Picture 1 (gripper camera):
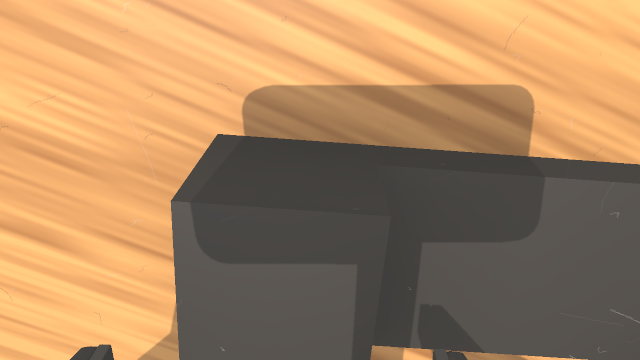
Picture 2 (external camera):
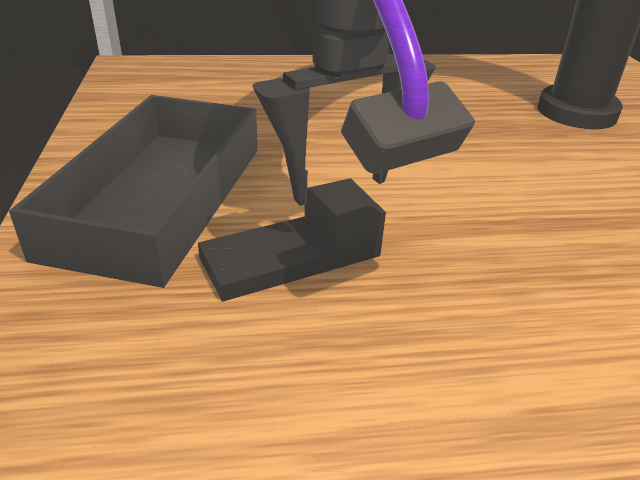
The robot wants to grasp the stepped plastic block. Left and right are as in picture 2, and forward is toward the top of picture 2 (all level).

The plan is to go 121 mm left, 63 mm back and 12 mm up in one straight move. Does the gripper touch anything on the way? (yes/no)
no
